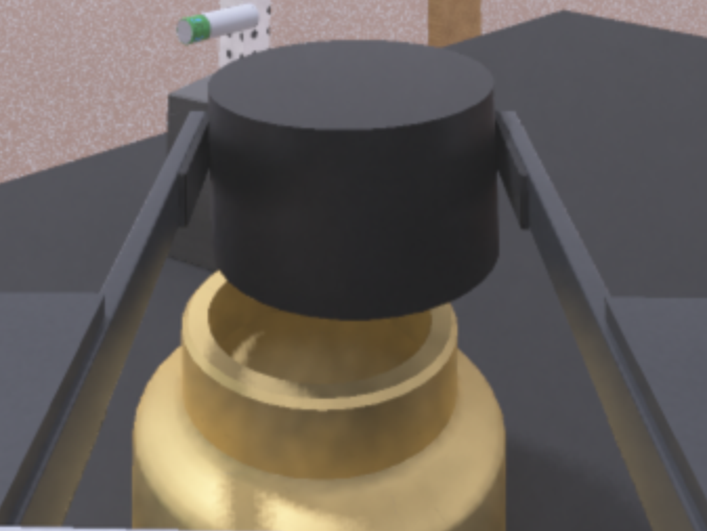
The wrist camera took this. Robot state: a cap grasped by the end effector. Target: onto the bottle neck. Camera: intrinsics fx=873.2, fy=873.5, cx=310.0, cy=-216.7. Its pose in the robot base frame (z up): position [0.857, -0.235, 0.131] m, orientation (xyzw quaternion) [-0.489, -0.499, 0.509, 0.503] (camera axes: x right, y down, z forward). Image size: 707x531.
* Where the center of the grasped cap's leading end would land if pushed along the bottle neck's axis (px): (354, 294)
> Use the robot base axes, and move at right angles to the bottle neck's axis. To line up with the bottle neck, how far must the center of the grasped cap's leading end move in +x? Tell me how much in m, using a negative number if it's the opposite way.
0.0055
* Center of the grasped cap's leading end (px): (354, 238)
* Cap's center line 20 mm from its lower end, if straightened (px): (355, 134)
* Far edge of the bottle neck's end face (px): (322, 244)
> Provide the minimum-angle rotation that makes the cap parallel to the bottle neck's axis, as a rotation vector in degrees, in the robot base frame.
[-2, 0, 0]
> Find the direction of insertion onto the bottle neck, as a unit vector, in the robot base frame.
[0.00, 0.00, -1.00]
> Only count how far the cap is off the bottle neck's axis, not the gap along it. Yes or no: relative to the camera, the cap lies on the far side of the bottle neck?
Yes
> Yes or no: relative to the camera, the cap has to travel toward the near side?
Yes
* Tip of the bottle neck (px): (319, 310)
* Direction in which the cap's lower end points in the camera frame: [0.03, 1.00, -0.03]
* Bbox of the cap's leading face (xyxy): [212, 178, 499, 321]
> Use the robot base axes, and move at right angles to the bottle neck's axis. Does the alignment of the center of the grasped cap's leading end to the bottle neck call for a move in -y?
Yes
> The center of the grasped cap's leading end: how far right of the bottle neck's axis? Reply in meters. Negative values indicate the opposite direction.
0.0066
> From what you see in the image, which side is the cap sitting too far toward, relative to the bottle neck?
The right
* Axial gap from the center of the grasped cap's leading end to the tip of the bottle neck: 0.0107 m
